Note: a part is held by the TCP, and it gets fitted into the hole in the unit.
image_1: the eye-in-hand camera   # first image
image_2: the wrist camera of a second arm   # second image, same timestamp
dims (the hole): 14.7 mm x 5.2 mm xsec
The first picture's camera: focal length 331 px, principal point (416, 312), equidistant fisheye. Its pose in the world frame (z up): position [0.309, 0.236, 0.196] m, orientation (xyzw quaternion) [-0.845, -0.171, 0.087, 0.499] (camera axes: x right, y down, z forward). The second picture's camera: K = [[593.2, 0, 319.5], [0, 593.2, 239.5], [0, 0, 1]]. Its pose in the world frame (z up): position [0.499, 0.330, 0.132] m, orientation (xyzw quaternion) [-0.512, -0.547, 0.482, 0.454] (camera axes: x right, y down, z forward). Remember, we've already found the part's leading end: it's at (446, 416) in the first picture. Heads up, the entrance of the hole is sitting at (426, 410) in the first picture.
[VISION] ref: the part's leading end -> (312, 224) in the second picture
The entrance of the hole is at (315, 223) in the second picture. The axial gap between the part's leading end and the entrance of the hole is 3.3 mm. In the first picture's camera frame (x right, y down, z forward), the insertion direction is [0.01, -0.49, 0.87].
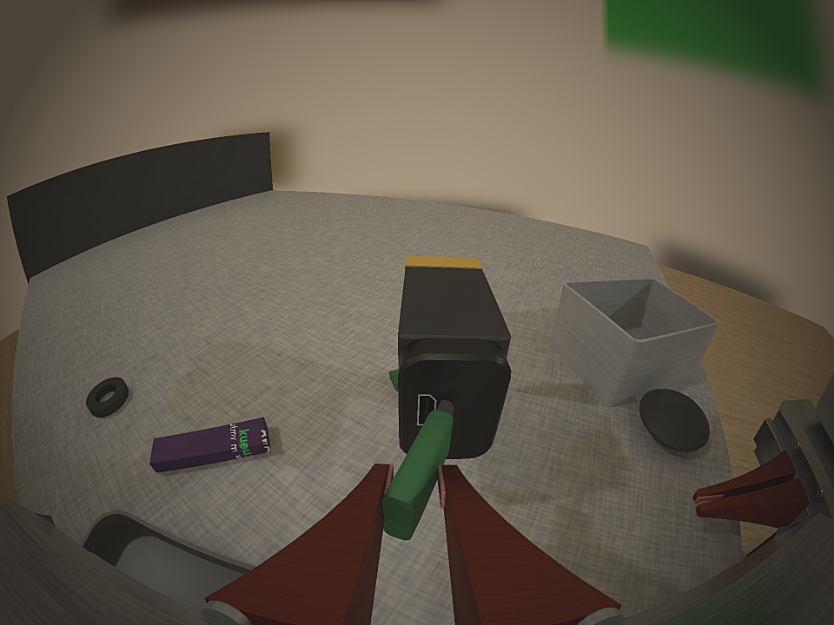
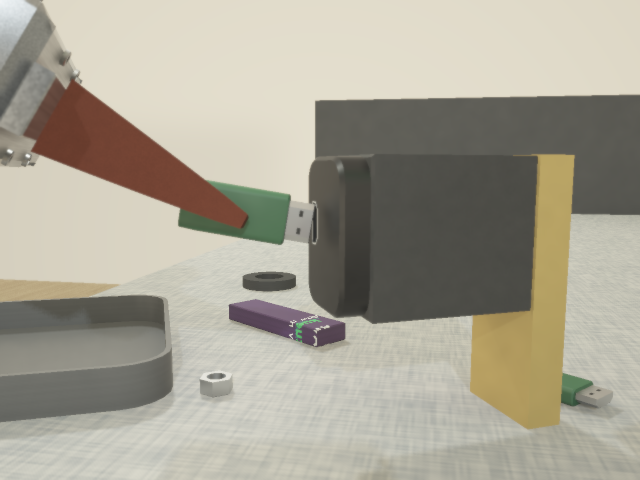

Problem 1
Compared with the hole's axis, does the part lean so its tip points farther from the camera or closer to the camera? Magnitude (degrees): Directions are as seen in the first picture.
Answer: 12° farther
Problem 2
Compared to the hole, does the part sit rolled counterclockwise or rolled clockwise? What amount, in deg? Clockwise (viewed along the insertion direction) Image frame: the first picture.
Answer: 1° counterclockwise
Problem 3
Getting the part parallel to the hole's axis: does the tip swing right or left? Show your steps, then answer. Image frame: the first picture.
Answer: Tip at (446, 416)
30 mm back along its center line: (418, 476)
If it were straight, that would be at (452, 491)
The difference has a component of 32.6 px left
At about 3.6 px/mm, that's 32.6 / 3.6 = 9.1 mm
Its rear end leans asin(9.1 / 30) = 18° that way, so its tip points right
So: left
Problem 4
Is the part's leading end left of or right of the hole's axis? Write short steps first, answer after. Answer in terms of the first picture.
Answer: Tip at (446, 416), hole at (426, 410)
Gap along the axis ≈ 3.3 mm
Pushed straight in, it lands at (446, 410)
Its miss has a component of 19.6 px right
Scale that way ≈ 2.84 px/mm
Offset = 19.6 / 2.84 = 6.9 mm
So: right
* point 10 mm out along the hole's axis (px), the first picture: (426, 432)
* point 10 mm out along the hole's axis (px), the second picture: (288, 223)
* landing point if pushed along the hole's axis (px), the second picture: (320, 223)
